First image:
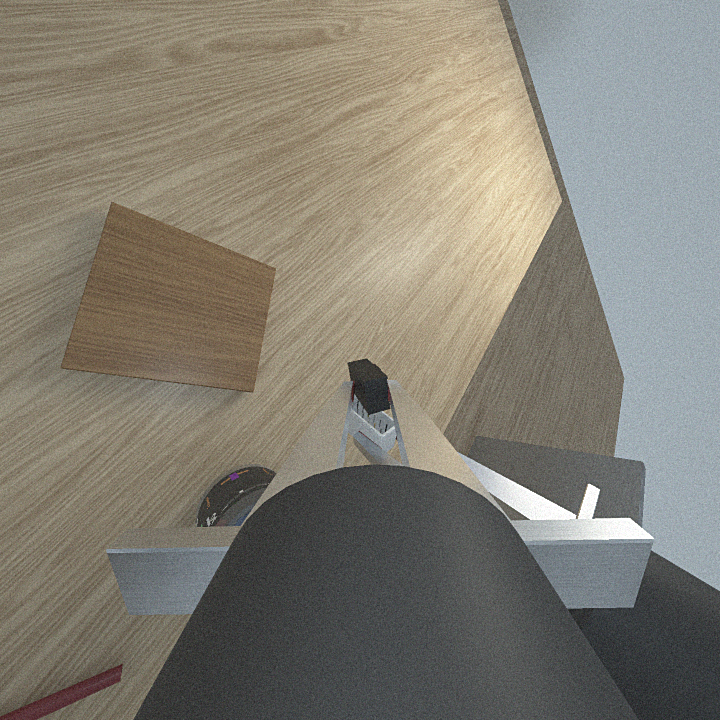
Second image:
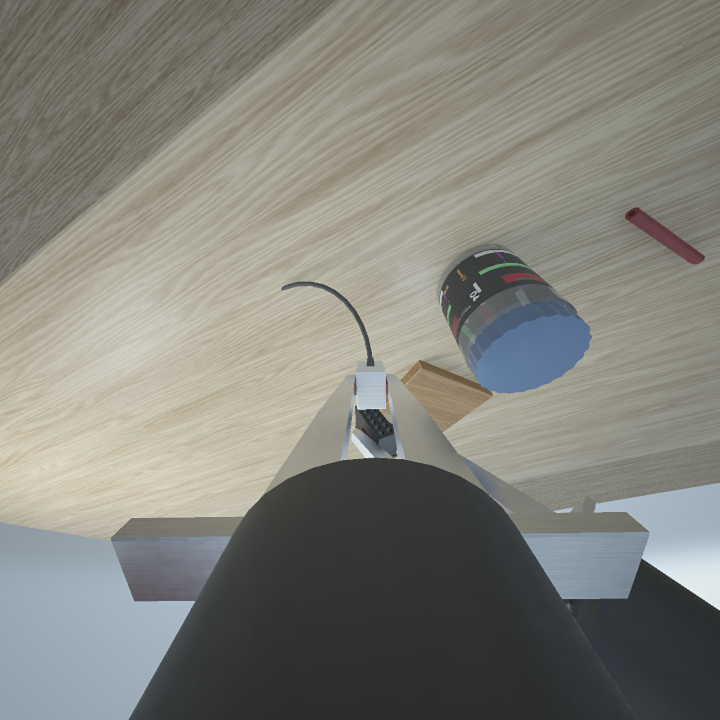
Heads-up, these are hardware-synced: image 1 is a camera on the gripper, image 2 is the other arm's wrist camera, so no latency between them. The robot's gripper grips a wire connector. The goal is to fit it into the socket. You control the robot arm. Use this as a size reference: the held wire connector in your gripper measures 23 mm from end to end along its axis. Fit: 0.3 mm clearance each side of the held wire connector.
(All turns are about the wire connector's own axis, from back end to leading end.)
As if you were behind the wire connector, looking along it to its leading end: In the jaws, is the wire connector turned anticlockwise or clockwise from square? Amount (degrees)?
18° anticlockwise
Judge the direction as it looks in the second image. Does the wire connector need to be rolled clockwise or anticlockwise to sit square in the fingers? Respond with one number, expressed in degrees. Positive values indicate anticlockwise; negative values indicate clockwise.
18
